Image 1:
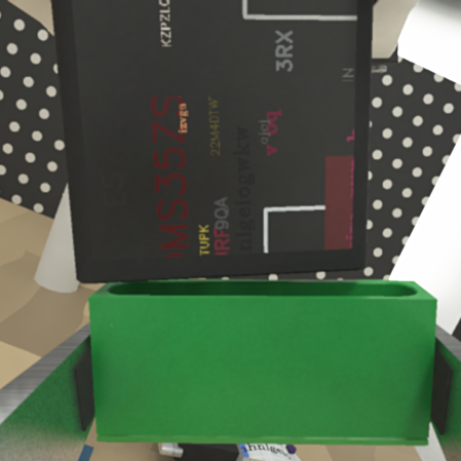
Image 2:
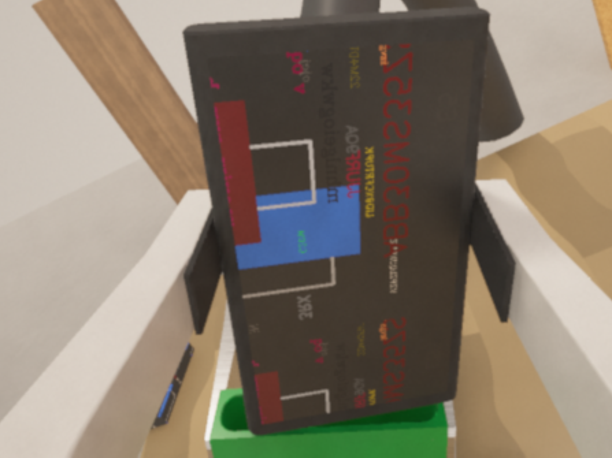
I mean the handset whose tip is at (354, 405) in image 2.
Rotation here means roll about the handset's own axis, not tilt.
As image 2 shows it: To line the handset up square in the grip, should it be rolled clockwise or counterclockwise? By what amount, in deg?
Clockwise, 8°
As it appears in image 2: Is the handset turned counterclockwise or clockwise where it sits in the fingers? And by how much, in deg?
Counterclockwise, 8°
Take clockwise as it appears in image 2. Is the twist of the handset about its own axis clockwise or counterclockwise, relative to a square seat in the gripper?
Counterclockwise
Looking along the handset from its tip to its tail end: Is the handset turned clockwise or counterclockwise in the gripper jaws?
Clockwise
